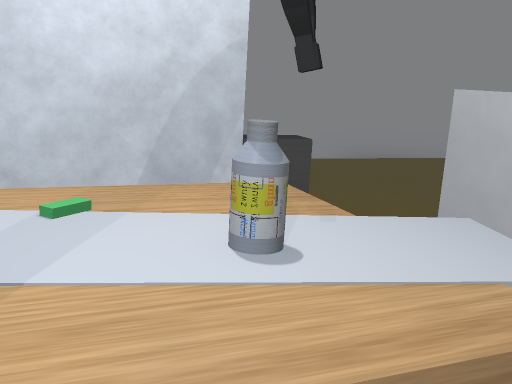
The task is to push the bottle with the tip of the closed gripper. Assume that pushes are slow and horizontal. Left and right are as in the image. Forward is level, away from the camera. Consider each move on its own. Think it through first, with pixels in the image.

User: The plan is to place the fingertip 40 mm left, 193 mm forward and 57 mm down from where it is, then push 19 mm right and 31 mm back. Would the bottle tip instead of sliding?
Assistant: Center of mass: (258, 194)
Path: (244, 131) to (264, 136)
The push is 105 mm up, and the edge of the base is 26 mm past the center of mass.
Tipping takes table friction over about 0.2, and most tables have more.
Answer: Yes.

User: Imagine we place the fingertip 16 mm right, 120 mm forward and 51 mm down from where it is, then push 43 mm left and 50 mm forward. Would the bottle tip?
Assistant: Center of mass: (258, 194)
Path: (310, 136) to (258, 127)
The push is 112 mm up, and the edge of the base is 26 mm past the center of mass.
Tipping takes table friction over about 0.2, and most tables have more.
Answer: Yes
